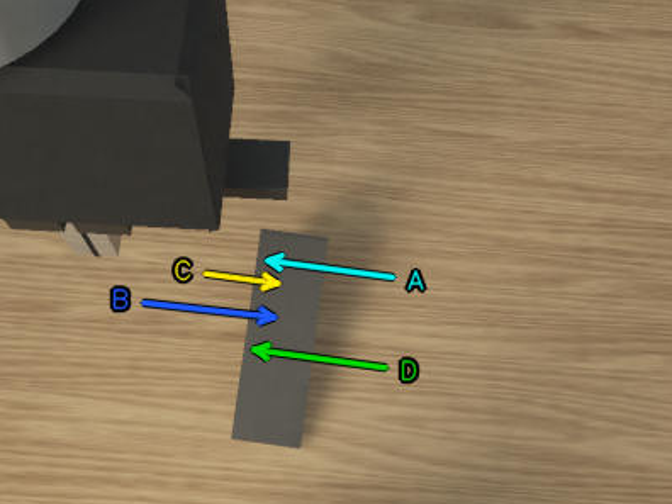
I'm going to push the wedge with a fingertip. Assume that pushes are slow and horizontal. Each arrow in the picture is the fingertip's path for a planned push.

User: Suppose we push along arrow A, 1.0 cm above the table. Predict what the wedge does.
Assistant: It slides, and turns counterclockwise by about 40° (seen from above).
